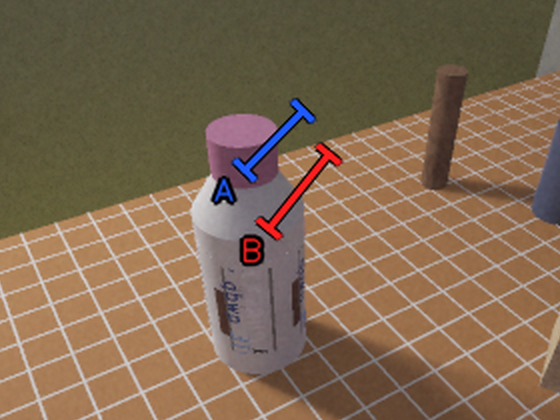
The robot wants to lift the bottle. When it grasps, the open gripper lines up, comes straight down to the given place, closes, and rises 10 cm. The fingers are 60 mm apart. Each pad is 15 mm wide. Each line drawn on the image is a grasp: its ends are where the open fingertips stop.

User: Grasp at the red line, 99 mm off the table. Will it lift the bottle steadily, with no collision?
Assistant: No
